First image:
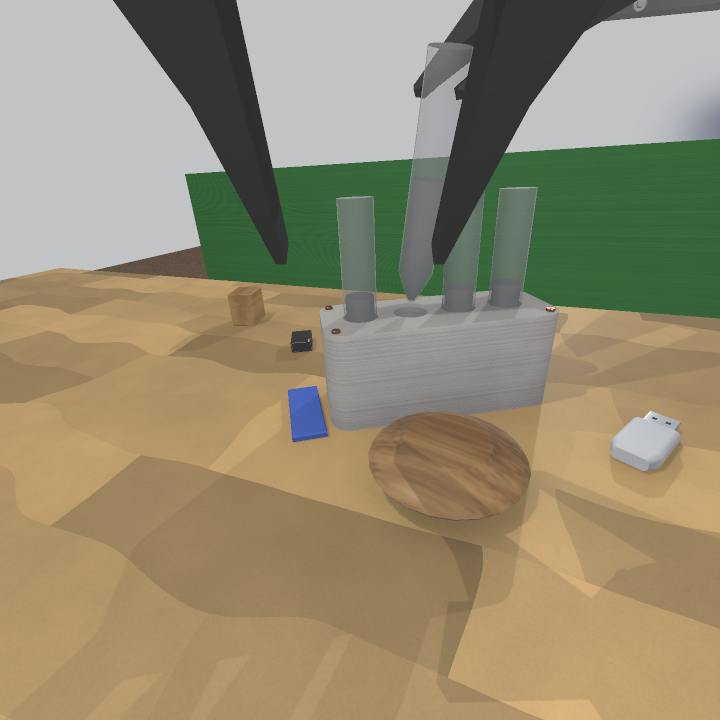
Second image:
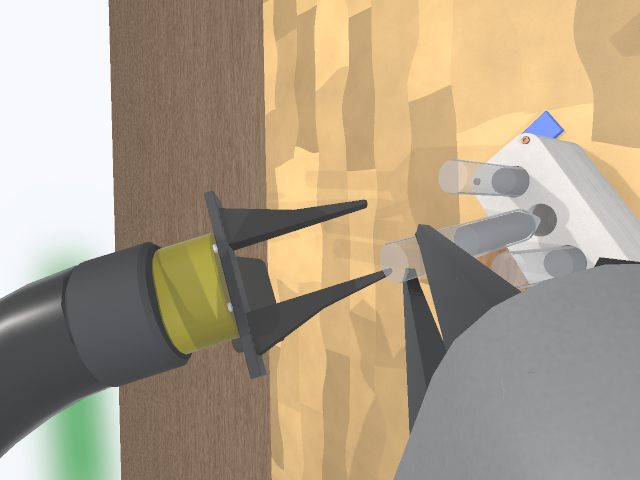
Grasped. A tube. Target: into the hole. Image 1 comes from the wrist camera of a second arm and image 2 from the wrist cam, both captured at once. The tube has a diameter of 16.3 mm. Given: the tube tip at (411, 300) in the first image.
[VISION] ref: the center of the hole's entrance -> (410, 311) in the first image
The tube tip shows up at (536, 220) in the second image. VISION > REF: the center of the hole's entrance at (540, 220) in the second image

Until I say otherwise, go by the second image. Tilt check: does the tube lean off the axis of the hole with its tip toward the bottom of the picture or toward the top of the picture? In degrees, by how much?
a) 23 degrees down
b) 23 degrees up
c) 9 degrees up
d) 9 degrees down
c
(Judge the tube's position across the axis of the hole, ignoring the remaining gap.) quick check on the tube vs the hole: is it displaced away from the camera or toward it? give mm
toward the camera, 1.1 mm
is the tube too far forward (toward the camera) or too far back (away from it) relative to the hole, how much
too far forward, 1.1 mm
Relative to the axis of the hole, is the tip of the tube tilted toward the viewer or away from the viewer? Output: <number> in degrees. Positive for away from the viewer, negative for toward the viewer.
-4
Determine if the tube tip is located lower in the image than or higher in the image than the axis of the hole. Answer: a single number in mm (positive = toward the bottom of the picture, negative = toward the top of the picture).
+0.1
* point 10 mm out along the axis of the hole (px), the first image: (410, 292)
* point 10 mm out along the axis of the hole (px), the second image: (530, 220)
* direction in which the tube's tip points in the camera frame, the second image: [0.83, -0.18, 0.53]
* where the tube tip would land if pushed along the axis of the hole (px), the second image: (542, 220)
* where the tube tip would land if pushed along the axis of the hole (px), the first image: (410, 311)
